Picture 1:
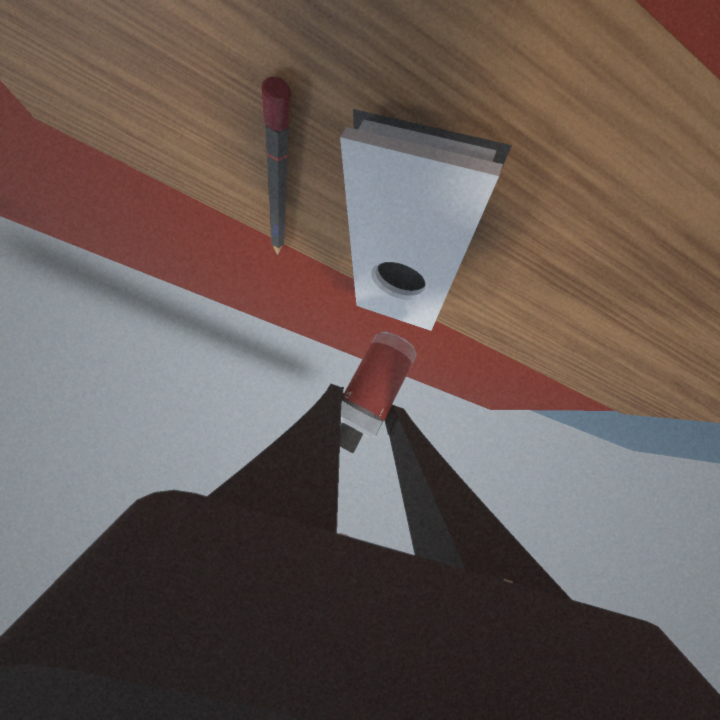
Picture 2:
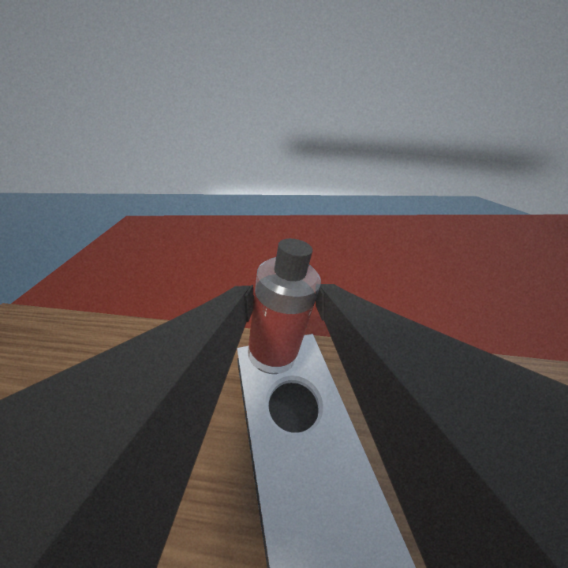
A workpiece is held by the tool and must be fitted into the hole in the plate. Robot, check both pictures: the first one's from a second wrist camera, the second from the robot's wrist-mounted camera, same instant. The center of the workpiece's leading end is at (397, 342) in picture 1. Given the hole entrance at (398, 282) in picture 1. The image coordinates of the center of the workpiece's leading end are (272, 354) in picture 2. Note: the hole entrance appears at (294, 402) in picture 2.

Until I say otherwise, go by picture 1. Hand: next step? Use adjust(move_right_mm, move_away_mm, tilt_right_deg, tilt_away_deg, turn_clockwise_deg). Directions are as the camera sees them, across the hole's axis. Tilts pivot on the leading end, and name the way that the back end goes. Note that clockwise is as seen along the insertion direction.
adjust(-12.4, -16.6, 6, -2, 0)
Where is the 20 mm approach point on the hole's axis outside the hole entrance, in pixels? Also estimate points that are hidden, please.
(387, 310)
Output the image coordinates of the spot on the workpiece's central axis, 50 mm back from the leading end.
(358, 416)
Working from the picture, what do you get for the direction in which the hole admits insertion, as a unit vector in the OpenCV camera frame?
[0.37, -0.88, 0.29]
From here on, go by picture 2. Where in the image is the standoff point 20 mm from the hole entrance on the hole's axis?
(297, 387)
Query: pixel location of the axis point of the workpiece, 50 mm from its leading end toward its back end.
(287, 285)
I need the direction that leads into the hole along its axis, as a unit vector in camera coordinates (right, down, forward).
[-0.07, 0.75, 0.65]
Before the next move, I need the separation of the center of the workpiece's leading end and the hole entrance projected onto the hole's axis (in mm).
29.4 mm
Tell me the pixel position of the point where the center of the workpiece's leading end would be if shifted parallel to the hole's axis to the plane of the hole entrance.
(270, 379)
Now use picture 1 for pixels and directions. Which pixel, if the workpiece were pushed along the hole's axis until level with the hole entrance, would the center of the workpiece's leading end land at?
(412, 303)
